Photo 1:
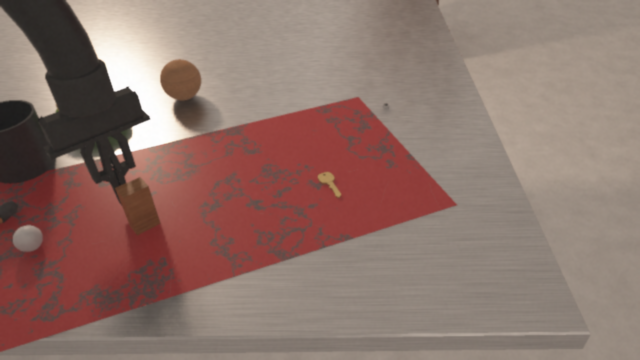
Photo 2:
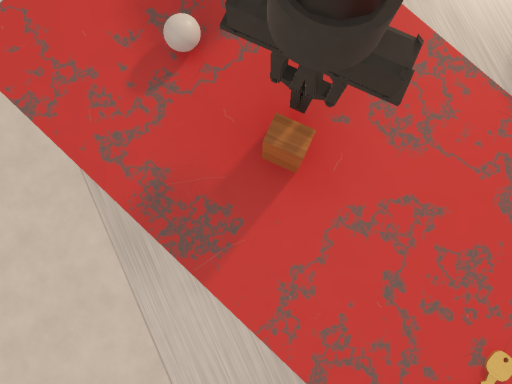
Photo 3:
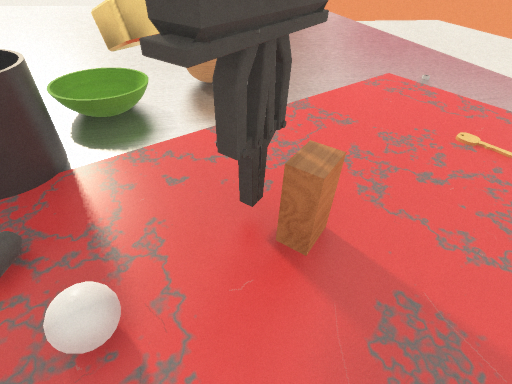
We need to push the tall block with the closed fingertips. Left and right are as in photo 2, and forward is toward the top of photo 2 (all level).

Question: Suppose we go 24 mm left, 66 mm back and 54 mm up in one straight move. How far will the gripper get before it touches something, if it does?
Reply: About 28 mm
